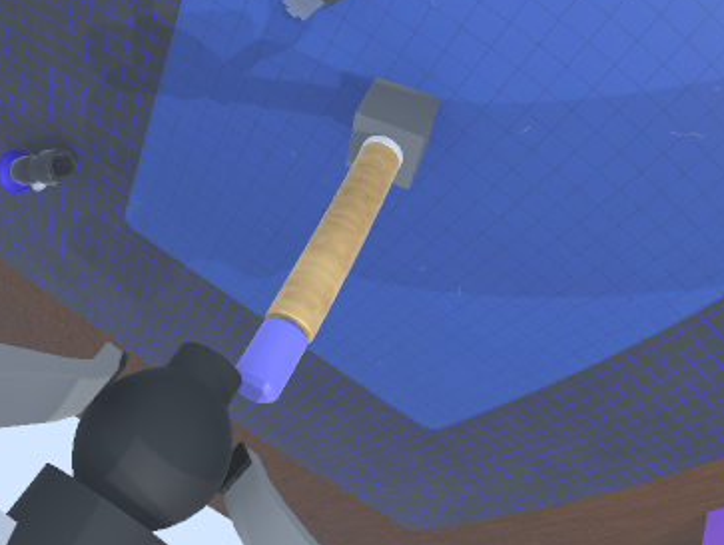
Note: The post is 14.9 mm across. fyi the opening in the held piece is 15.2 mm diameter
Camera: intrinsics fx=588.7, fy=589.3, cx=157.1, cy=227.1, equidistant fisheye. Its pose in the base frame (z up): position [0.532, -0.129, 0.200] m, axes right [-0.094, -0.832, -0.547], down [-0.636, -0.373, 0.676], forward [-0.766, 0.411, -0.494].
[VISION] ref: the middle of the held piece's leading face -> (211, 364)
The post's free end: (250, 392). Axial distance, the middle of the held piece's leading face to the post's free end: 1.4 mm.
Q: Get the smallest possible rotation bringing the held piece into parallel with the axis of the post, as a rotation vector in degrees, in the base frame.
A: [1, 1, 0]
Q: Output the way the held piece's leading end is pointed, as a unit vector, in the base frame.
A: [0.01, -0.02, -1.00]
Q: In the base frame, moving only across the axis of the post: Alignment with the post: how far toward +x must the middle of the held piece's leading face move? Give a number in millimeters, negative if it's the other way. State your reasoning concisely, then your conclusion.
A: Move to the right ≈ 13.3 mm, along [-0.21, -0.98, 0.00]
Move away from the viewer ≈ 5.8 mm, along [-0.98, 0.21, 0.00]
x: 13.3 × -0.21 + 5.8 × -0.98 = -8.5 mm
Final answer: -8.5
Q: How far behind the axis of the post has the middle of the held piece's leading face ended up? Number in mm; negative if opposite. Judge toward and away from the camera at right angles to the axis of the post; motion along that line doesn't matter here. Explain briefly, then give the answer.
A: Leading end at (211, 364), post at (250, 392)
Gap along the axis ≈ 1.4 mm
Pushed straight on, it lands at (214, 360)
Its miss has a component of 7.8 px toward the viewer
Scale that way ≈ 1.35 px/mm
Offset = 7.8 / 1.35 = 5.8 mm
Final answer: -5.8
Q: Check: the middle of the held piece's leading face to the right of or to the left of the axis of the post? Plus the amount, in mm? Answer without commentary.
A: left, 13.3 mm
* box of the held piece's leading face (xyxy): [180, 341, 242, 386]
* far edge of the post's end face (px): (246, 397)
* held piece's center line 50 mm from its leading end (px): (103, 516)
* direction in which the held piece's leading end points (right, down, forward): [0.56, -0.68, 0.48]
